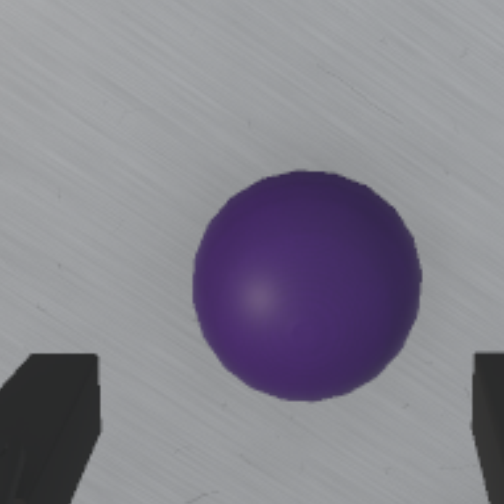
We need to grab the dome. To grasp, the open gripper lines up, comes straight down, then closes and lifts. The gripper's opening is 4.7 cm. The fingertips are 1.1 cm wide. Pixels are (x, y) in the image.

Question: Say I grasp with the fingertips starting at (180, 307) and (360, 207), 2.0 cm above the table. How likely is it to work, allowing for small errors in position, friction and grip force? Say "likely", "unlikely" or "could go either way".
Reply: unlikely
